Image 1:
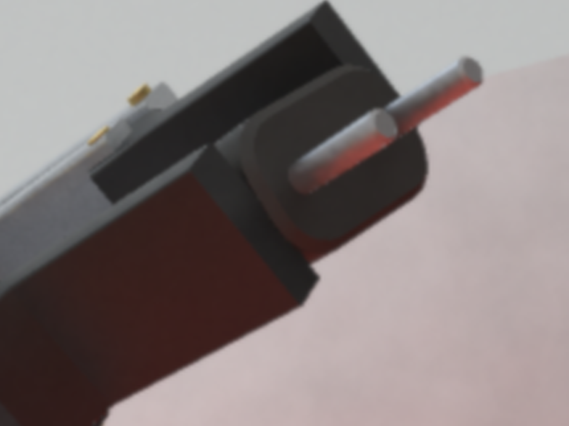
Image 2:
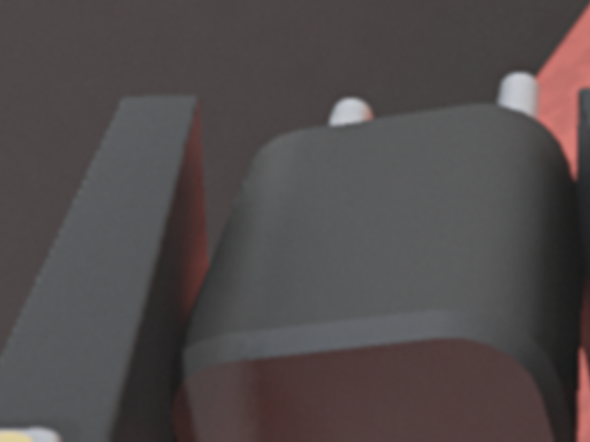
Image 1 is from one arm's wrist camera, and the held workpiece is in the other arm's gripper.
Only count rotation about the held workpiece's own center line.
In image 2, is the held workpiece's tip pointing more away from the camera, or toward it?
Away

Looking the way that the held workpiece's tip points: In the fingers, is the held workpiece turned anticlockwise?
Yes

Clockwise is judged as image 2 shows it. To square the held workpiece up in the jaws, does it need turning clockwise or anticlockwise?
Clockwise

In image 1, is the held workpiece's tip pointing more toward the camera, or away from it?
Toward

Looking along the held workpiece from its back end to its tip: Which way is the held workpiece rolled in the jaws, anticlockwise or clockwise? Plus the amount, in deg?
Anticlockwise, 14°
